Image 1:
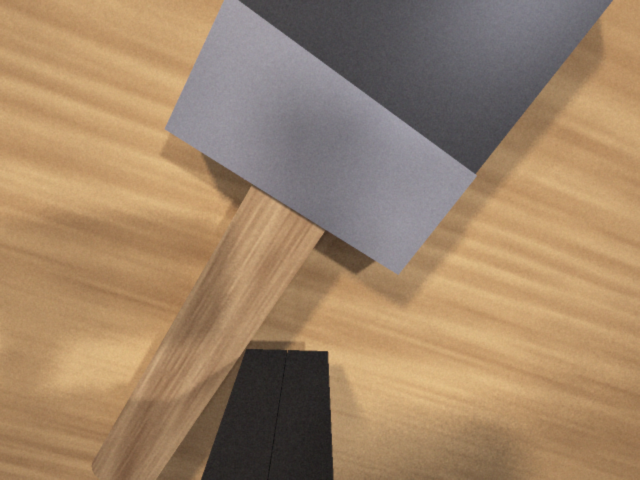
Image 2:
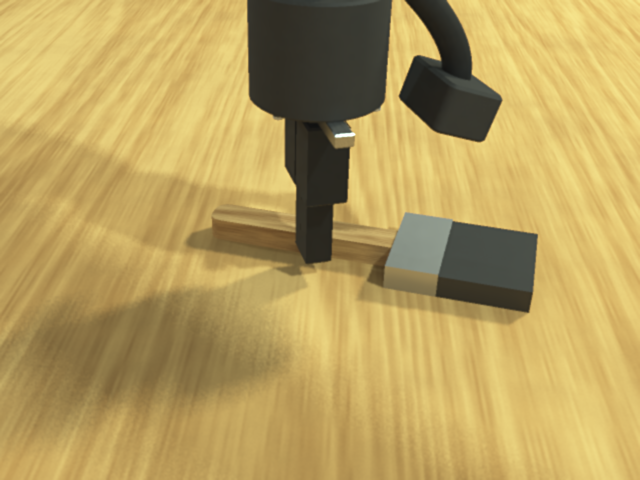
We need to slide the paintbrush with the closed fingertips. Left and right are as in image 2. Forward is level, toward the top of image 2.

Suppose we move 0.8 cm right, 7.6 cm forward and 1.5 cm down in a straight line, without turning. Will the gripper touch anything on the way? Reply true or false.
true
